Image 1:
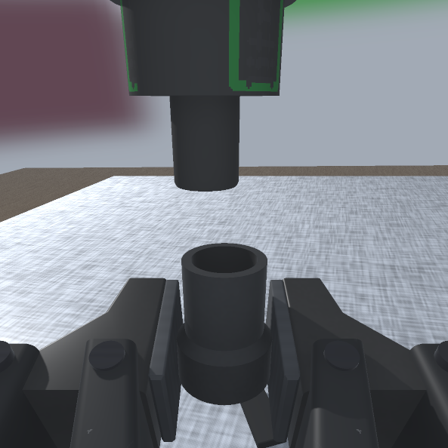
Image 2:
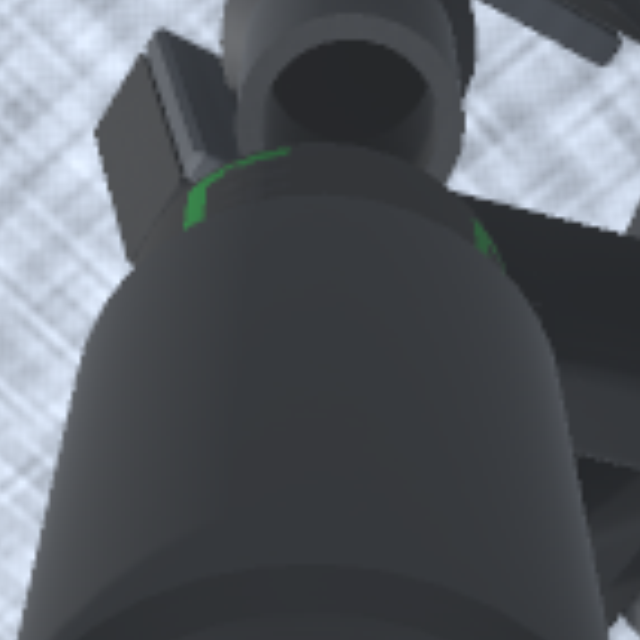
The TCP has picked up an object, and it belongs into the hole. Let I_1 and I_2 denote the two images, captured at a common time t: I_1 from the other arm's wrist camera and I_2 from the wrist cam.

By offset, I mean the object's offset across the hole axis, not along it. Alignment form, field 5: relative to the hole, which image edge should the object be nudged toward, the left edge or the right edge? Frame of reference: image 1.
Right edge

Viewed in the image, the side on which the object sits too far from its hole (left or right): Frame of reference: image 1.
Left
